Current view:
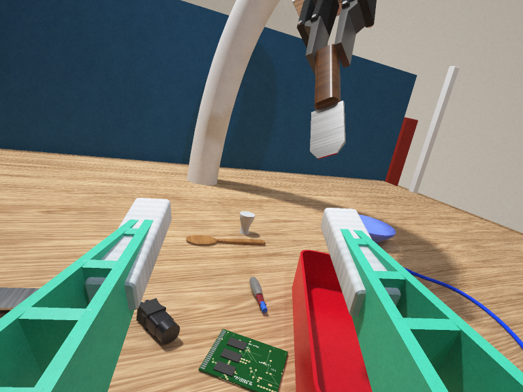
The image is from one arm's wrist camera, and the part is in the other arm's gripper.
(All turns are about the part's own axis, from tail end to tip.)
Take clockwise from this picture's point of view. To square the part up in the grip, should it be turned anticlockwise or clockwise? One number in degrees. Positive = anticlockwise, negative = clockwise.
-2

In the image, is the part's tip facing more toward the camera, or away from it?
Toward

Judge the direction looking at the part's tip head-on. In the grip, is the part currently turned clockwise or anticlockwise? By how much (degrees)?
Anticlockwise, 2°
